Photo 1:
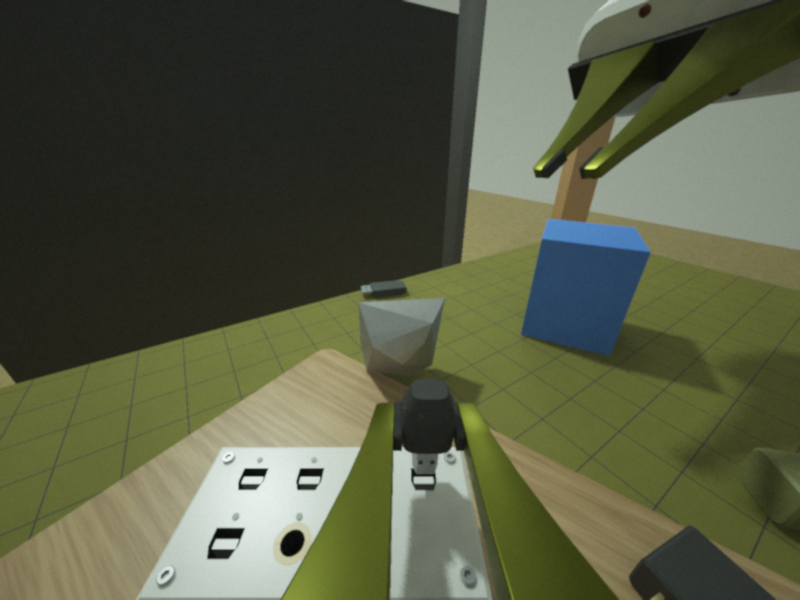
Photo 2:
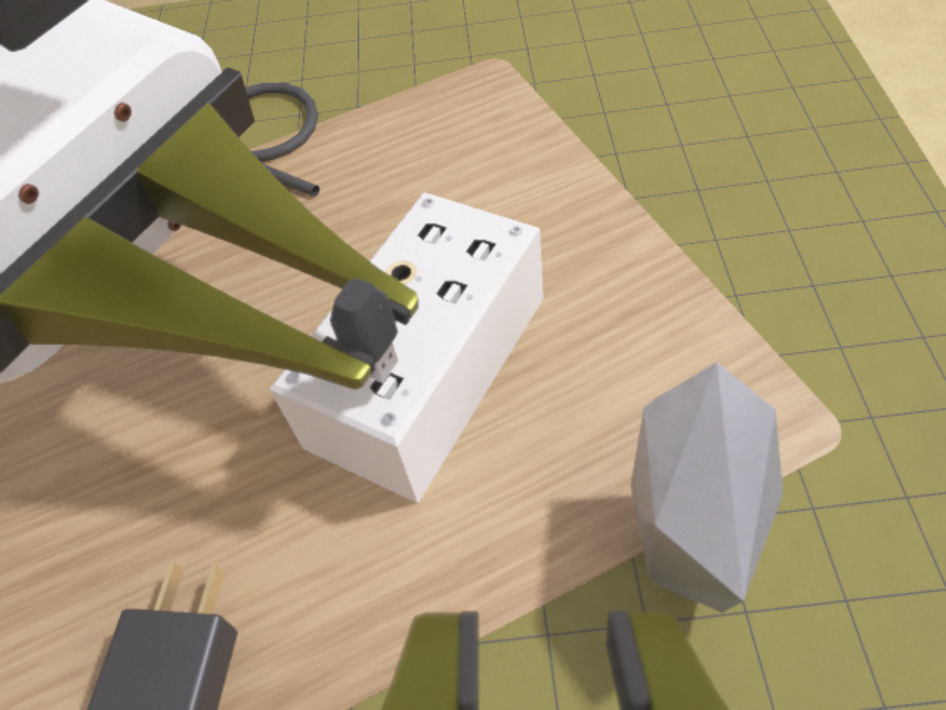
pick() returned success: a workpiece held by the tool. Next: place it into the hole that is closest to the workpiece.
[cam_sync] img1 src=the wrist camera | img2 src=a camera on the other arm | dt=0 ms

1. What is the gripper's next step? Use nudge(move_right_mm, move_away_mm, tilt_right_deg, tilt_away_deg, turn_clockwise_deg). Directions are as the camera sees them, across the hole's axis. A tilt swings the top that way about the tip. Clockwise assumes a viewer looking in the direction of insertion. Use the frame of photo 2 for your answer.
nudge(0.1, -0.1, 0, 0, 0)
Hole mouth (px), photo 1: (423, 478)
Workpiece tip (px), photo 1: (424, 463)
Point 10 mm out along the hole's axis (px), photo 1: (424, 459)
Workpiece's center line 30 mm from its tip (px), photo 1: (429, 392)
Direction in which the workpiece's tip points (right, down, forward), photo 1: [-0.01, 0.88, 0.47]
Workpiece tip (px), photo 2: (379, 367)
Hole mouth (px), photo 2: (385, 384)
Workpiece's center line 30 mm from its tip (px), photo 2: (355, 298)
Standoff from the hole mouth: 8.2 mm
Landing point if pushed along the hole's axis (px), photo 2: (385, 384)
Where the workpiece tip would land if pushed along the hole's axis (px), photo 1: (423, 479)
